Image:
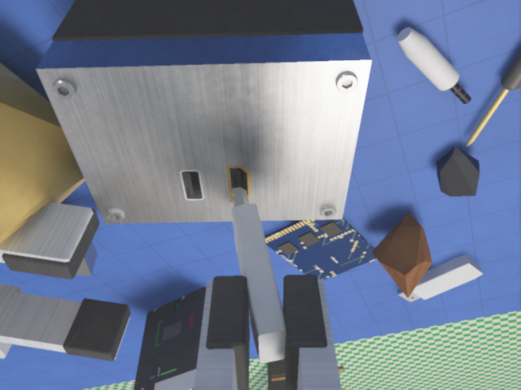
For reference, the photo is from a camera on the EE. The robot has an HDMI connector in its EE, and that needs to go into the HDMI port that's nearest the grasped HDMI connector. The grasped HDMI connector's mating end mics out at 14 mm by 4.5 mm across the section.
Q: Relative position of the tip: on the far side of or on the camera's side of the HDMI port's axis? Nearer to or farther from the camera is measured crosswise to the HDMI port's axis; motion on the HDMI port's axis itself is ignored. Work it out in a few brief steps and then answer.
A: Tip at (240, 201), HDMI port at (239, 184)
Gap along the axis ≈ 4.2 mm
Pushed straight in, it lands at (240, 192)
Its miss has a component of 7.5 px away from the camera
Scale that way ≈ 2.12 px/mm
Offset = 7.5 / 2.12 = 3.5 mm
So: Far side
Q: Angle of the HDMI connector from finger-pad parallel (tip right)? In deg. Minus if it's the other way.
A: -11
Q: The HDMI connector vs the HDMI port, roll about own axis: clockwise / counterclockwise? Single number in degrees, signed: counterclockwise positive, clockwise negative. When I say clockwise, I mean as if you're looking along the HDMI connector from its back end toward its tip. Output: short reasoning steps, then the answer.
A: Across its tip, its midline runs from (233, 202) to (247, 200)
Matched to the HDMI port, that would run from (233, 202) to (247, 200)
So it's rolled about 0°
So: 0
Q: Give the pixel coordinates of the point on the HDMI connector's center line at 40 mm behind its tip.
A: (265, 315)
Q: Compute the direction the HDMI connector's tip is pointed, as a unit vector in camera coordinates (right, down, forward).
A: [-0.19, -0.72, 0.66]
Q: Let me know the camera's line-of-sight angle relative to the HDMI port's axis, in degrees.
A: 46°
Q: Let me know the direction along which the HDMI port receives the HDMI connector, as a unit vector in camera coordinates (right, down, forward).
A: [0.00, -0.73, 0.68]
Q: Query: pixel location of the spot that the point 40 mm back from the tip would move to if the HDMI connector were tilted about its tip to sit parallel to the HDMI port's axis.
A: (236, 317)
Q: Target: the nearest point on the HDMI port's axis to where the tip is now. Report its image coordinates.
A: (239, 194)
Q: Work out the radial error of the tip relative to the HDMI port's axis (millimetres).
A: 3.6 mm
